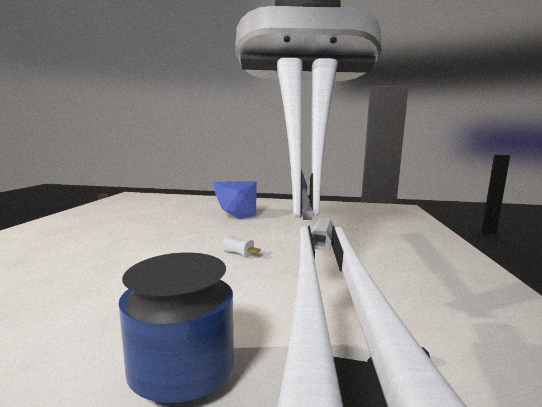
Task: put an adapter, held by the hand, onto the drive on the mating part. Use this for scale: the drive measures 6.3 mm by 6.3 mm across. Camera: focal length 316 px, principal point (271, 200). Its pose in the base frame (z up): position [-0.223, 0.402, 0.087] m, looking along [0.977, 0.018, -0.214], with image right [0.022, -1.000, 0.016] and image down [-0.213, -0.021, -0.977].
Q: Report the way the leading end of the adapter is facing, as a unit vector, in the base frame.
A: [0.97, -0.25, 0.04]
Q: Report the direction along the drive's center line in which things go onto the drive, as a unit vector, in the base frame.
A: [1.00, 0.00, 0.09]
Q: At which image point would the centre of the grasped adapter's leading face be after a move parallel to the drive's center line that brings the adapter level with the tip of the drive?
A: (323, 222)
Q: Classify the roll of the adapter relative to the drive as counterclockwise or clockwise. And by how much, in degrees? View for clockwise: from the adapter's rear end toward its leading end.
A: 1° counterclockwise
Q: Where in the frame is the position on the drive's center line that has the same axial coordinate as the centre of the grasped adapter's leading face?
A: (308, 219)
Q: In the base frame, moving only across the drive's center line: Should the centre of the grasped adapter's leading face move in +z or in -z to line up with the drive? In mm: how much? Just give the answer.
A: 4.9 mm +z
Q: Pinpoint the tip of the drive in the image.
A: (307, 215)
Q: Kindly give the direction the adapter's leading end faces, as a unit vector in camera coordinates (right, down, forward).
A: [0.27, -0.24, 0.93]
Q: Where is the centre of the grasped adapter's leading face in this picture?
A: (324, 226)
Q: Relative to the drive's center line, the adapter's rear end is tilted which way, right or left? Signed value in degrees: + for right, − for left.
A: -13
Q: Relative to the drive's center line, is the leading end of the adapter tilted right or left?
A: Right
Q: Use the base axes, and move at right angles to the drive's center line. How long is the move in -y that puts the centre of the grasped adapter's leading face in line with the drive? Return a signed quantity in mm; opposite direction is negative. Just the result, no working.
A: -10.6
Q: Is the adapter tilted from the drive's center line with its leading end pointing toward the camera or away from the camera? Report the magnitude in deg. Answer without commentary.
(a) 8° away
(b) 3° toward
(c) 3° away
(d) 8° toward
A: a
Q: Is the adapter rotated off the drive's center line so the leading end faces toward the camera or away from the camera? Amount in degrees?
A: 8° away
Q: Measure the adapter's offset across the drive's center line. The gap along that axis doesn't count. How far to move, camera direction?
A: 8.1 mm toward the camera.
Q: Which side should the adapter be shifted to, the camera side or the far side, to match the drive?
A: The camera side, 8.1 mm.
